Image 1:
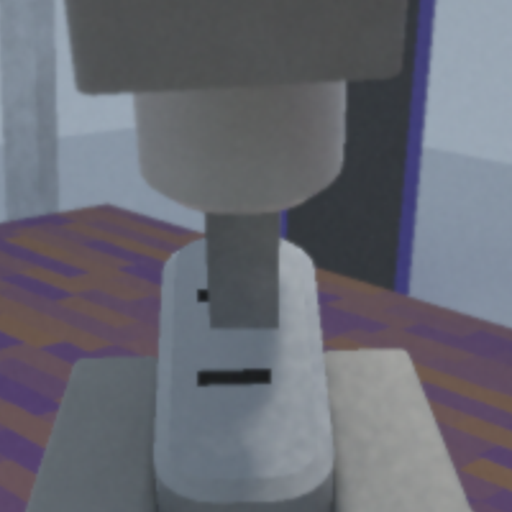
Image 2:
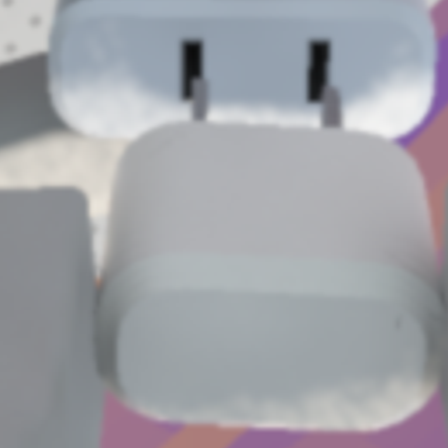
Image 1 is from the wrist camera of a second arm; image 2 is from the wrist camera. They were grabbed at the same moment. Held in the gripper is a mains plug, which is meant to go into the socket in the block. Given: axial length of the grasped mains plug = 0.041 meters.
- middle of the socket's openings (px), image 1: [233, 334]
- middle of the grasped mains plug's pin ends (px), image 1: [246, 284]
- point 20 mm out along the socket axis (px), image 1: [226, 156]
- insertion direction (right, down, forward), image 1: [0.04, 0.74, 0.67]
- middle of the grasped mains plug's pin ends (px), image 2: [264, 109]
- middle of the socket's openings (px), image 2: [255, 71]
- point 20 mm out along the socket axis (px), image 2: [257, 172]
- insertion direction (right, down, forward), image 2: [0.01, -0.55, 0.84]
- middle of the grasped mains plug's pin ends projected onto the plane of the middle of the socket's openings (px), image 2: [263, 84]
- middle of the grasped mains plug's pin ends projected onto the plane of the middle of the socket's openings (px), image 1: [247, 328]

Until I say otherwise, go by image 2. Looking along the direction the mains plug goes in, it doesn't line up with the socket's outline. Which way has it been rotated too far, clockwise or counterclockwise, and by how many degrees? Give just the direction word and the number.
clockwise 3

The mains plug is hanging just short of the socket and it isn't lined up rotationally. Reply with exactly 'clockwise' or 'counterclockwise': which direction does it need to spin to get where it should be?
counterclockwise

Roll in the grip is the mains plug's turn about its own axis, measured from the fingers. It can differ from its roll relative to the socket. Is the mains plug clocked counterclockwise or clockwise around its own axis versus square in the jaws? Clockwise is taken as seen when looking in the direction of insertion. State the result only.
clockwise

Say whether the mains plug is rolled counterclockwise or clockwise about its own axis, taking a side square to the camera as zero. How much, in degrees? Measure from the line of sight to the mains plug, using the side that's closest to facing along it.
5 deg clockwise

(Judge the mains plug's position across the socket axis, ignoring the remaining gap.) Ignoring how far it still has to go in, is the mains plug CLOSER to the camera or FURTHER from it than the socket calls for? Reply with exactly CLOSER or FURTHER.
FURTHER

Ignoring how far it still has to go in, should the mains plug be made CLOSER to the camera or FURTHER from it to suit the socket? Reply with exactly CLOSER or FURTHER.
CLOSER
